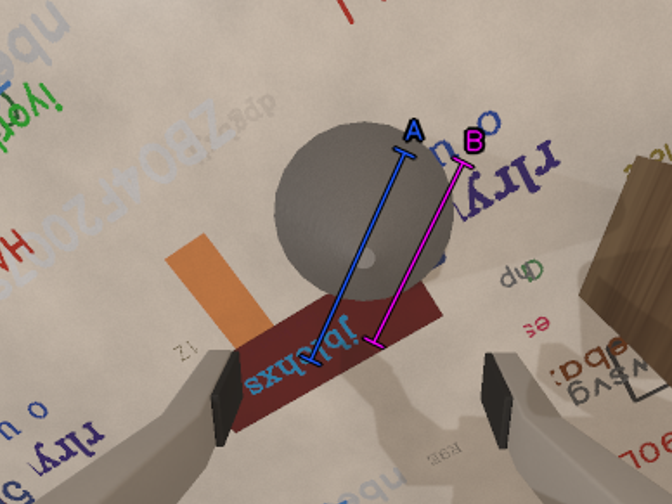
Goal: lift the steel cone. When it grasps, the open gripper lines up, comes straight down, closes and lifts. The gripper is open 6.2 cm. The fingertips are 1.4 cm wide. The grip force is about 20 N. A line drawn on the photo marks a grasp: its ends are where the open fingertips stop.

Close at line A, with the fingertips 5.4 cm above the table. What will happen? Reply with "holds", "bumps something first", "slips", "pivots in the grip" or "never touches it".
never touches it
